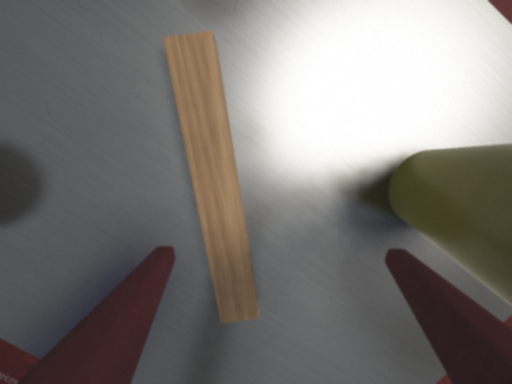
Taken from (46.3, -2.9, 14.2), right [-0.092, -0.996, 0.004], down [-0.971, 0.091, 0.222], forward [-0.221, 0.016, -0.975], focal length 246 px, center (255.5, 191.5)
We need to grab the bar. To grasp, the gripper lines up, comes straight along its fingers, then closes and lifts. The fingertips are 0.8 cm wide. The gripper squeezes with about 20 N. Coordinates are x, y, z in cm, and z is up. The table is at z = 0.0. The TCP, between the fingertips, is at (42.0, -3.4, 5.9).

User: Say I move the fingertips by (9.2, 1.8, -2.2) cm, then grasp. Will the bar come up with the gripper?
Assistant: No.
